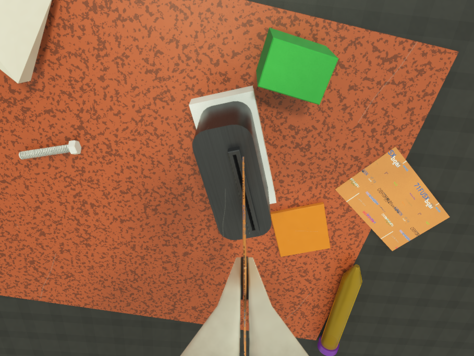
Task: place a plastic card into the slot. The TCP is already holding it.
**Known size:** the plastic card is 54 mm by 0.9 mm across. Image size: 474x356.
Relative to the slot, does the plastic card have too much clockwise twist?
Yes.
